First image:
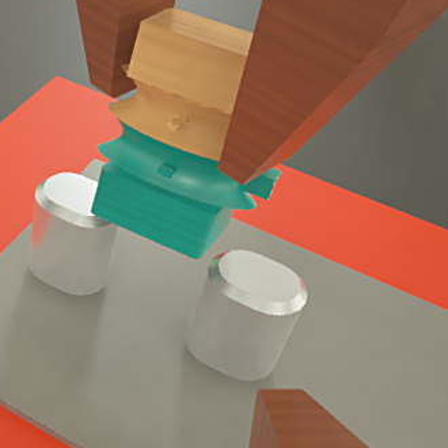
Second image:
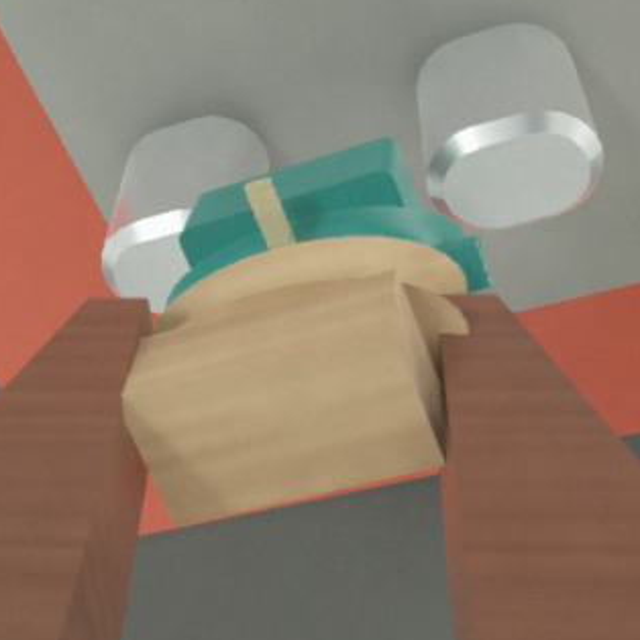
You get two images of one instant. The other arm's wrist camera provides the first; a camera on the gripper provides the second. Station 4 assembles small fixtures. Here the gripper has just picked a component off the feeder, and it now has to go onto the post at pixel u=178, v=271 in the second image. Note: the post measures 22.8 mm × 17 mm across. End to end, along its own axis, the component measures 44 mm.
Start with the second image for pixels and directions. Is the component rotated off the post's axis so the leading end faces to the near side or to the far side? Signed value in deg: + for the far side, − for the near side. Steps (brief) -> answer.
Leading end at (320, 238)
30 mm back along its center line: (294, 355)
If it were straight, that would be at (316, 401)
The difference has a component of 38.7 px to the near side
At about 6.68 px/mm, that's 38.7 / 6.68 = 5.8 mm
Its back end leans asin(5.8 / 30) = 11° that way, so its leading end points to the far side
Final answer: 11
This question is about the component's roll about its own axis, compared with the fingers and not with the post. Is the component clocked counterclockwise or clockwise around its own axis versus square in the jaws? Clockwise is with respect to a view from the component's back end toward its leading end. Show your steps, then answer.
Across its leading end, its midline runs from (223, 266) to (422, 209)
Square in the fingers, that would run from (216, 237) to (427, 240)
So it's rolled about 18° counterclockwise
Final answer: counterclockwise
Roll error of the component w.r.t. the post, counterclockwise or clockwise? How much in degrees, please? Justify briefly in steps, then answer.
Across its leading end, its midline runs from (223, 266) to (422, 209)
Matched to the post, that would run from (222, 264) to (422, 211)
So it's rolled about 1° counterclockwise
Final answer: counterclockwise, 1°
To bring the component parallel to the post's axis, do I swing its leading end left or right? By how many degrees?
left, 6°
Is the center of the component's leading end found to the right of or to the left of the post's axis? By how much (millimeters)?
right, 18.7 mm
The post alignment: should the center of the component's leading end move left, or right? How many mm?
left, 18.7 mm
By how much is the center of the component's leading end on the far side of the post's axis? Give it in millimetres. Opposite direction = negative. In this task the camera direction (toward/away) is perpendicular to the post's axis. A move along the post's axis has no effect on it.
-10.3
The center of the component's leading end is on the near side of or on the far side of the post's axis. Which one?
near side
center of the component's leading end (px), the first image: (159, 218)
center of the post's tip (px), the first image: (79, 193)
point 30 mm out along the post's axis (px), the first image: (94, 90)
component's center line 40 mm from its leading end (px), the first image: (213, 55)
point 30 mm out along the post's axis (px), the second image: (148, 430)
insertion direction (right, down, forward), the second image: [0.08, -0.55, 0.83]
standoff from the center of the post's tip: 2.5 mm
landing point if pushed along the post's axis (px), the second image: (320, 227)
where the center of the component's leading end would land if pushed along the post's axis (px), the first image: (157, 226)
